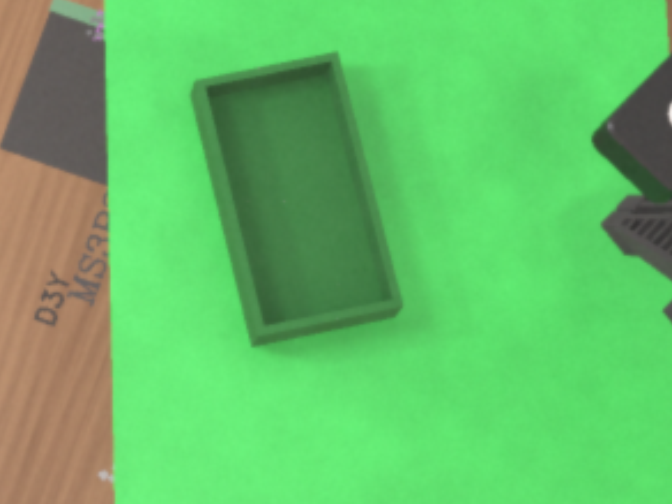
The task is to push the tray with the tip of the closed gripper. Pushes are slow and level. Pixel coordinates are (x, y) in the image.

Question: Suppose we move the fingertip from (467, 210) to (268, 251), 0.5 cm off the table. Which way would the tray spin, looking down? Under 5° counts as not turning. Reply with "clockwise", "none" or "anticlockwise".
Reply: clockwise
